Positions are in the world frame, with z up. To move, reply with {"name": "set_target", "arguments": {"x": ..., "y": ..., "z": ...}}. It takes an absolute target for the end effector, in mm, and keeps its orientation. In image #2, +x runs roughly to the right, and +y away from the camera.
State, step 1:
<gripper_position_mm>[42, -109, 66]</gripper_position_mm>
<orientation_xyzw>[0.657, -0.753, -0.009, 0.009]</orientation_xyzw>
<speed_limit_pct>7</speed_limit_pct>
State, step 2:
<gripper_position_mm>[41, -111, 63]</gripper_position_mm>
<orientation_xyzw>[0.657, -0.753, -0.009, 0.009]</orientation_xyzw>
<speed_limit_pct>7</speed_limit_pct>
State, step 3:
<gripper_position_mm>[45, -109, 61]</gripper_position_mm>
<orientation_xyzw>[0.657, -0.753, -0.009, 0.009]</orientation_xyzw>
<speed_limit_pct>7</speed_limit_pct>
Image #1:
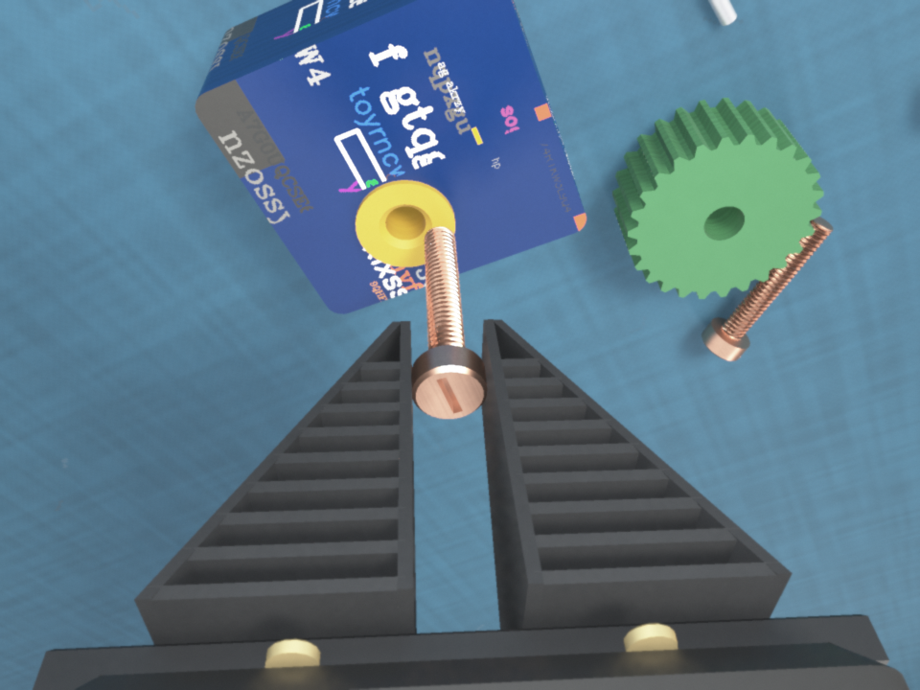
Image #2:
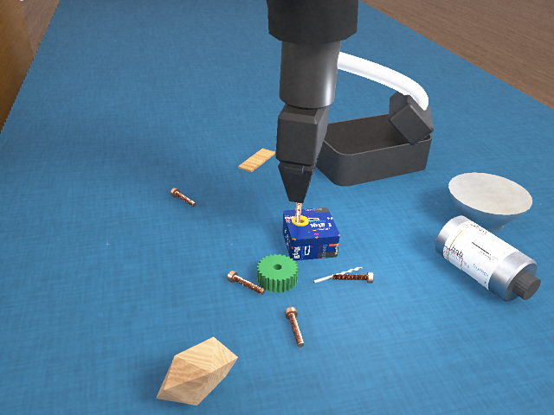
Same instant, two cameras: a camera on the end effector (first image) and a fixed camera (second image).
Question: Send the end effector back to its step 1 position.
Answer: {"name": "set_target", "arguments": {"x": 42, "y": -109, "z": 66}}
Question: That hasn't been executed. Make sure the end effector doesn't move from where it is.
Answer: {"name": "set_target", "arguments": {"x": 45, "y": -109, "z": 61}}
